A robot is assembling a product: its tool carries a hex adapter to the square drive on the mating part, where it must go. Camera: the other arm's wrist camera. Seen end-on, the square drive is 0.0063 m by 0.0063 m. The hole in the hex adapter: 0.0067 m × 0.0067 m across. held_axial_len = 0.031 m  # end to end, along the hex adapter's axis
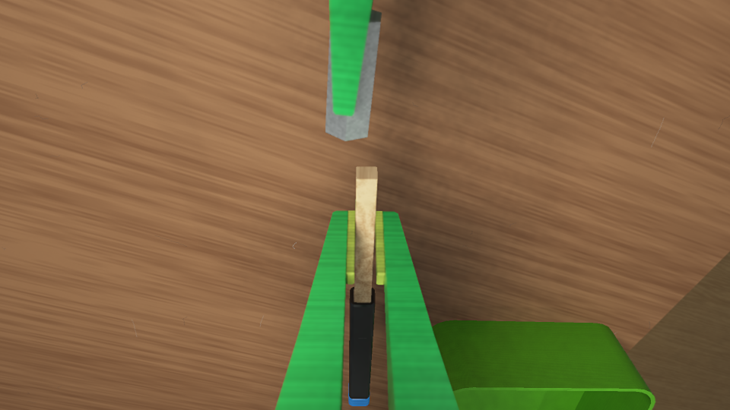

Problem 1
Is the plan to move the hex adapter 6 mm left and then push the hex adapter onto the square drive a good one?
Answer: Not yet. That move goes the wrong way. Swing the hex adapter's rear end 4 degrees left, pivoting on its leading end. Twist it 4 degrees counterclockwise, as seen from its rear end. Shift the hex adapter 6 mm right. Then slide it straight on.
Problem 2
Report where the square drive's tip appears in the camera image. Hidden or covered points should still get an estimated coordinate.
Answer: (366, 172)
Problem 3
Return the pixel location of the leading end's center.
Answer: (347, 129)
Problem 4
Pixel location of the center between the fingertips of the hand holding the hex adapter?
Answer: (348, 91)
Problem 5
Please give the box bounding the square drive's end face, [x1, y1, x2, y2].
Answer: [356, 166, 377, 179]
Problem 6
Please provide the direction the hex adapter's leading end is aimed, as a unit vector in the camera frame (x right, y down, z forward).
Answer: [-0.09, 0.76, 0.64]
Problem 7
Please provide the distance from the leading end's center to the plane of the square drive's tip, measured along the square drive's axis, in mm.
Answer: 15 mm
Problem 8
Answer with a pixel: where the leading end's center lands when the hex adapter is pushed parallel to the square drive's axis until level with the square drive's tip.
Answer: (347, 173)
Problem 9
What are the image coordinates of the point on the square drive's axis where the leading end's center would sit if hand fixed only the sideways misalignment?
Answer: (368, 128)
